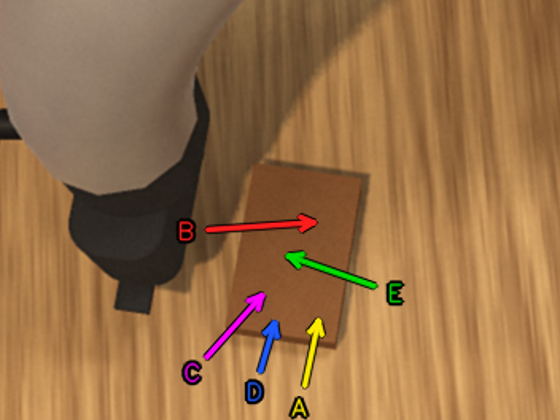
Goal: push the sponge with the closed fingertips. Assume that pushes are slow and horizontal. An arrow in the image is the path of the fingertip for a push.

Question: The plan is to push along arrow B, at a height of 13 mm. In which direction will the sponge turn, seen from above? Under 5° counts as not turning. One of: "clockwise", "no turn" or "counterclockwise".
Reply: clockwise

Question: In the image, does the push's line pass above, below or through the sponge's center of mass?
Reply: Above it

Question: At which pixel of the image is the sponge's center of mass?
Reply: [295, 256]

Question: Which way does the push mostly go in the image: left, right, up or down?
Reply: right
